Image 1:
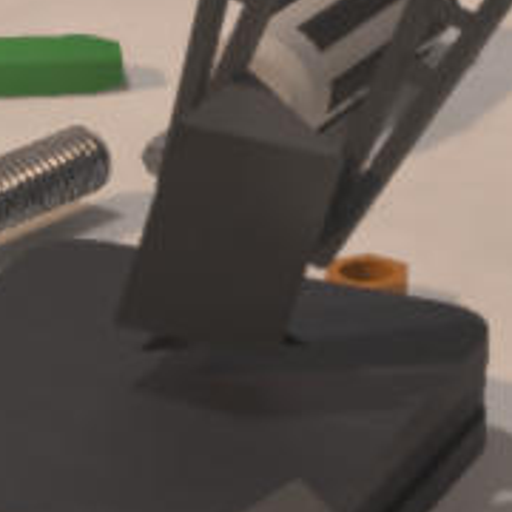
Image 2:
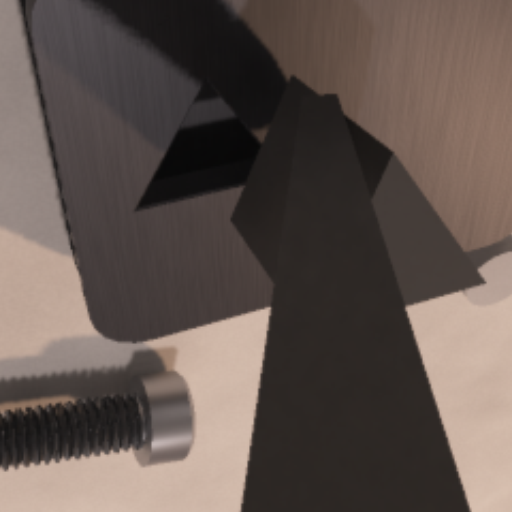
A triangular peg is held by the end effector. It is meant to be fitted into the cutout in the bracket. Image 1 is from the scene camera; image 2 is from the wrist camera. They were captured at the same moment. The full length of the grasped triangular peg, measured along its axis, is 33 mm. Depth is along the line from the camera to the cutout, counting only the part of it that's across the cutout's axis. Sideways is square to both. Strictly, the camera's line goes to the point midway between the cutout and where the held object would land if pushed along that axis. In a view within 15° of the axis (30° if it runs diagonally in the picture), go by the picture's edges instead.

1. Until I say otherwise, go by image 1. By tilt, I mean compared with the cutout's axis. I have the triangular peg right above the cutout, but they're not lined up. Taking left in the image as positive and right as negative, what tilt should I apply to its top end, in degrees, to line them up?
15.8°
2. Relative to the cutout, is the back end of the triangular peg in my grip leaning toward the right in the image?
Yes
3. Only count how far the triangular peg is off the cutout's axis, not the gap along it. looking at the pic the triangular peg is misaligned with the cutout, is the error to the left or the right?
to the left
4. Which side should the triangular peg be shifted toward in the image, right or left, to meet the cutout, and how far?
Right, 4 mm
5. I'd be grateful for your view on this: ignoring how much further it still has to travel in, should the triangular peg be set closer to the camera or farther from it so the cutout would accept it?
farther
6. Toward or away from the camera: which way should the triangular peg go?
Away from the camera
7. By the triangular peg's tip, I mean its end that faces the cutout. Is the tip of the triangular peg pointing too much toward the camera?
No
